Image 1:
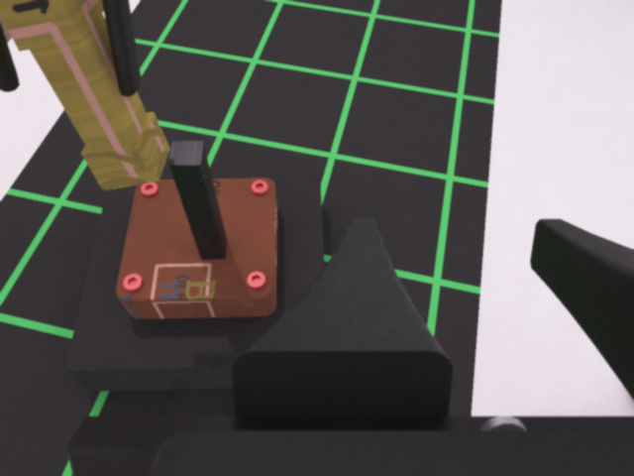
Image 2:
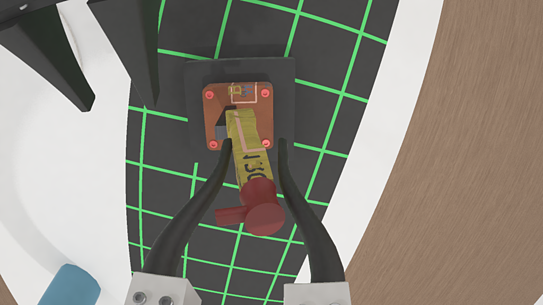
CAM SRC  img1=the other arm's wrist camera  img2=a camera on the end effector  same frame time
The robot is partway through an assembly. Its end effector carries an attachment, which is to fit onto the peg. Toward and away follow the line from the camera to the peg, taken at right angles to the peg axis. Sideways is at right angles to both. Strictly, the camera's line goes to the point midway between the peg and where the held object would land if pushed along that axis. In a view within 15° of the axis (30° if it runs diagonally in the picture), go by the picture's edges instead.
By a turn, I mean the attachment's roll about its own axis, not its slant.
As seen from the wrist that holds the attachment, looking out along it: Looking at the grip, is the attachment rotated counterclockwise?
no
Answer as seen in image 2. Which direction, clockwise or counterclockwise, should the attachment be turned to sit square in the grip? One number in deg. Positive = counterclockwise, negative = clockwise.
3
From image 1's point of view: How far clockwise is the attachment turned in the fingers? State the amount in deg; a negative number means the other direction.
3
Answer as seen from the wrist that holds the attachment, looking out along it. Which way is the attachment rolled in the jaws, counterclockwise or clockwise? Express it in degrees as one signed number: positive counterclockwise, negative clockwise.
-3
